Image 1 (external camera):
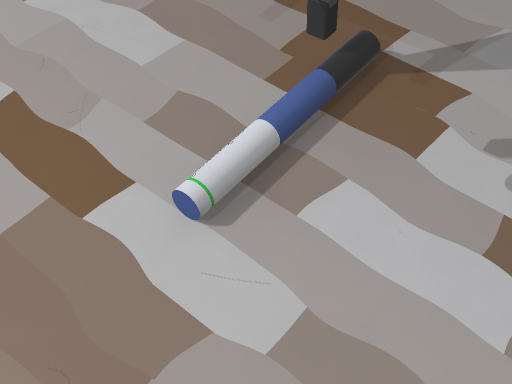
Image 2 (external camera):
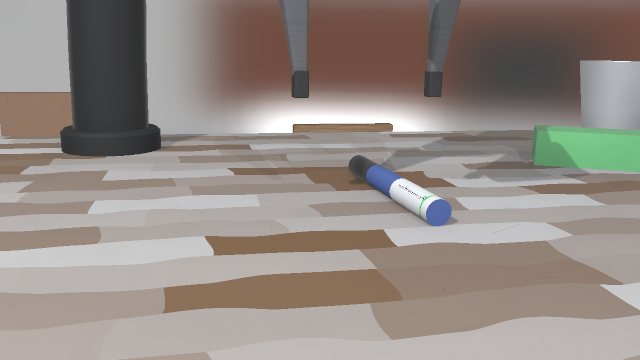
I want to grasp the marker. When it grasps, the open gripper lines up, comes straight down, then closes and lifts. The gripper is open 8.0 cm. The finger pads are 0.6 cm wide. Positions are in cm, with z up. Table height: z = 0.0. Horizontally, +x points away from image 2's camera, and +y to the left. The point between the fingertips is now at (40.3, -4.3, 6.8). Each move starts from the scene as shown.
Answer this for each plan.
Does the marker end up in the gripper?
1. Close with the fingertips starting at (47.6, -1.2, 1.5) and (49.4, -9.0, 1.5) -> No.
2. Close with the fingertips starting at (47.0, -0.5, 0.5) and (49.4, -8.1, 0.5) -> Yes.
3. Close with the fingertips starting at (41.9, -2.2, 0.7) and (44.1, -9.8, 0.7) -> Yes.
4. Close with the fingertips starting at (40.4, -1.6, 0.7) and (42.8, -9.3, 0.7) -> Yes.
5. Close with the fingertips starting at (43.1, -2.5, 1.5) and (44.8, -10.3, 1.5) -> No.
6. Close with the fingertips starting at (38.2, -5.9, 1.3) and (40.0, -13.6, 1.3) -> No.
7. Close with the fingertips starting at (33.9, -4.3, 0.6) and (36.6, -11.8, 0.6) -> Yes.
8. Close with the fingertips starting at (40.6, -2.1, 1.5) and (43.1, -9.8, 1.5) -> No.
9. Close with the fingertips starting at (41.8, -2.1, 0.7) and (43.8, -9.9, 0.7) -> Yes.
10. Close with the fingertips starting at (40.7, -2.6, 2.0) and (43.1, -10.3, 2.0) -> No.
